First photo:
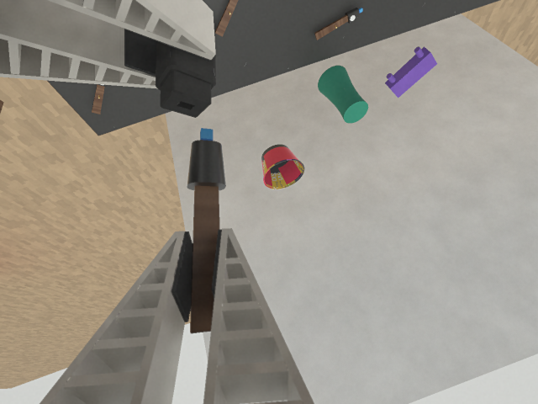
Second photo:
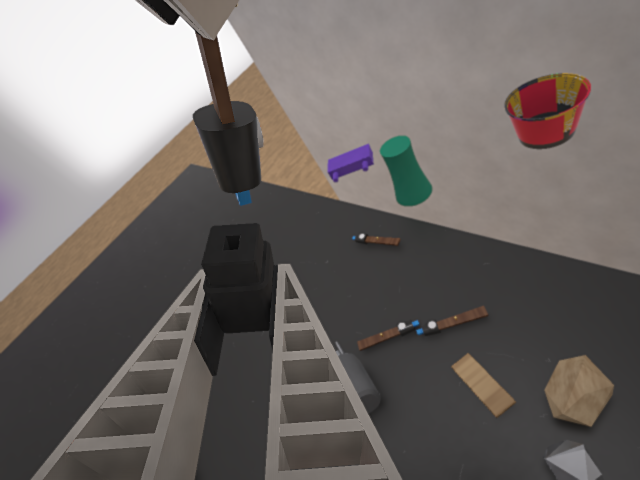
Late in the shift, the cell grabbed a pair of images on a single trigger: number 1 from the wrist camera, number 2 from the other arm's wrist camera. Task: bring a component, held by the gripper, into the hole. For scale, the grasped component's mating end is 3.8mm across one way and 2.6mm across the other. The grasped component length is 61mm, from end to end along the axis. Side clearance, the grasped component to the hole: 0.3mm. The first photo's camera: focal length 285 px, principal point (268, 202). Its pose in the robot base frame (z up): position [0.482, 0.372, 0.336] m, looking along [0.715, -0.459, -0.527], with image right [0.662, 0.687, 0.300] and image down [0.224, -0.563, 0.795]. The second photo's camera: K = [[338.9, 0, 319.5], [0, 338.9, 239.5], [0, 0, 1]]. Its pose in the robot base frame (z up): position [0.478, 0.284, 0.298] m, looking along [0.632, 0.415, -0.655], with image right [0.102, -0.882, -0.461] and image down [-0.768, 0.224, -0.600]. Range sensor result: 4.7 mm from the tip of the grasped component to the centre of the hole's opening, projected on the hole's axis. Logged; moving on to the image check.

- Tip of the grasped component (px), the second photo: (244, 199)
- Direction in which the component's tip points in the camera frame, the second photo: [0.03, 0.71, 0.70]
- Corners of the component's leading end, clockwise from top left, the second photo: (236, 196), (247, 193), (251, 203), (240, 206)
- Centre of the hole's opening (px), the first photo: (185, 105)
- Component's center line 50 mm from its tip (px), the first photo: (206, 289)
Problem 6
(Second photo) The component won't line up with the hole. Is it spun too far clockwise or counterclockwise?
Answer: It's spun 20° too far counterclockwise.
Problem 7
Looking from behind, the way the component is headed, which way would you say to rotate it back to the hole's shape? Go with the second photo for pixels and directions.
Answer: Clockwise.
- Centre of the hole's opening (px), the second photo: (231, 242)
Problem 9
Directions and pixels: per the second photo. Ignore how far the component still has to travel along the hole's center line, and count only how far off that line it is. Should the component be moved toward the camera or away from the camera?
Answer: toward the camera
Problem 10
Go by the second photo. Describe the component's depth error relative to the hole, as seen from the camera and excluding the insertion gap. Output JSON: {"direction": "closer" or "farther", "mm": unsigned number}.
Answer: {"direction": "farther", "mm": 7.3}
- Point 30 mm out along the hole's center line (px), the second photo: (188, 99)
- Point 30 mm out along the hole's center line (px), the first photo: (185, 201)
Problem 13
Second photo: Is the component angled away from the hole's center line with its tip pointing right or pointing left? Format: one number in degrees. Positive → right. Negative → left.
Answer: 0
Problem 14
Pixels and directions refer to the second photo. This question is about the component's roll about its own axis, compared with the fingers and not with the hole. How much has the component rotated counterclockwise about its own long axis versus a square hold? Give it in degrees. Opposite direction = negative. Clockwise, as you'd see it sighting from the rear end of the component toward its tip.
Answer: -19
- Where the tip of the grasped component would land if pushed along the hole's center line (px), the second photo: (247, 216)
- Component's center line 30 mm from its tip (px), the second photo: (208, 48)
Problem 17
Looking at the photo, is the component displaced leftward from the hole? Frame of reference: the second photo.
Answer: No
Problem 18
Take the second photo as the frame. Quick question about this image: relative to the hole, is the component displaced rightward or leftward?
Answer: It's displaced rightward.
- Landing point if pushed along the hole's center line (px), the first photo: (206, 117)
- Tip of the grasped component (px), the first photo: (206, 130)
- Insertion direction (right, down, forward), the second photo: [0.03, 0.72, 0.69]
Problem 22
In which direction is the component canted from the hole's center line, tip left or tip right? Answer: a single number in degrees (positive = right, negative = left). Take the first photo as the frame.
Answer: 1
